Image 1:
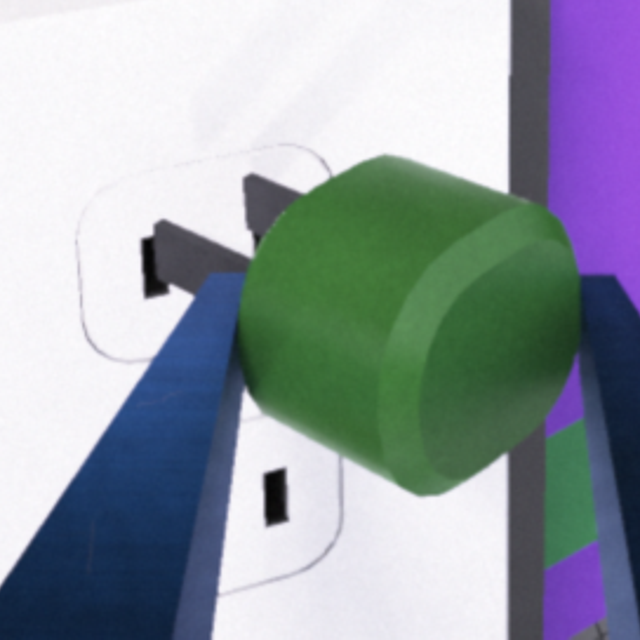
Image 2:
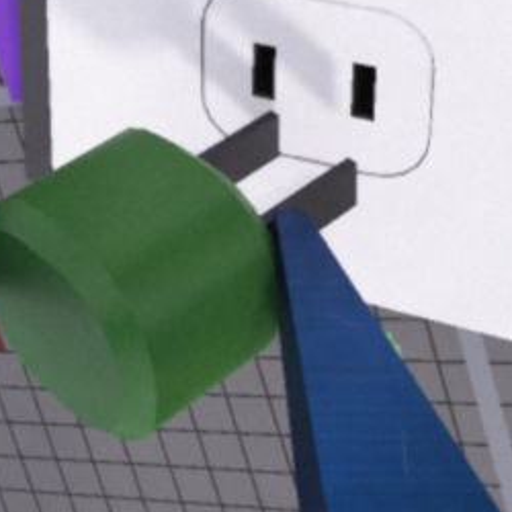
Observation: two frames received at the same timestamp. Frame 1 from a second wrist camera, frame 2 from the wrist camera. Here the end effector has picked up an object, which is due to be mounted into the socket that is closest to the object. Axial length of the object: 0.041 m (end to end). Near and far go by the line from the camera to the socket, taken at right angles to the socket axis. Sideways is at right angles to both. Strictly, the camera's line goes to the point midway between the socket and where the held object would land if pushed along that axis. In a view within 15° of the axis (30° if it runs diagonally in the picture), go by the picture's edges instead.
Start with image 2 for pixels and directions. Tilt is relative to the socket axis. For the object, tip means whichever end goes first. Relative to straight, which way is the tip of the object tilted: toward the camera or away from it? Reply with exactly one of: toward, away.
toward
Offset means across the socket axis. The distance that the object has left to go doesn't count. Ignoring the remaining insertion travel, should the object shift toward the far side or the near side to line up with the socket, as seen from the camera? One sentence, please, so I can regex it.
It should shift toward the near side.
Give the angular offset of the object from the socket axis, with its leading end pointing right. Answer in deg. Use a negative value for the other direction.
24.0
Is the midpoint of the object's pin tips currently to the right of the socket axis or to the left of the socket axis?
right
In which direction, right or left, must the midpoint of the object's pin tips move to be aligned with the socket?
left
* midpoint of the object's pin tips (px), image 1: [203, 222]
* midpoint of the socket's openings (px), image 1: [210, 254]
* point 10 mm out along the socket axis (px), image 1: [235, 303]
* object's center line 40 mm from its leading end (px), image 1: [493, 352]
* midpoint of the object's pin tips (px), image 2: [315, 155]
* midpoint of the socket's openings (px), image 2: [313, 81]
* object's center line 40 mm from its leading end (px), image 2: [58, 322]
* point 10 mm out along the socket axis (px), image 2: [290, 124]
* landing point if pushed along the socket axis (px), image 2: [325, 133]
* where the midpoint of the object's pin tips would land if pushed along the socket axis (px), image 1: [192, 200]
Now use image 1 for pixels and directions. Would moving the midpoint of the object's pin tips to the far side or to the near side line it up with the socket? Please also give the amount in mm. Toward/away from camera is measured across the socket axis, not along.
far side, 7.3 mm
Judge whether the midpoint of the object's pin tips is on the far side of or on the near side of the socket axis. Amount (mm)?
near side, 7.3 mm
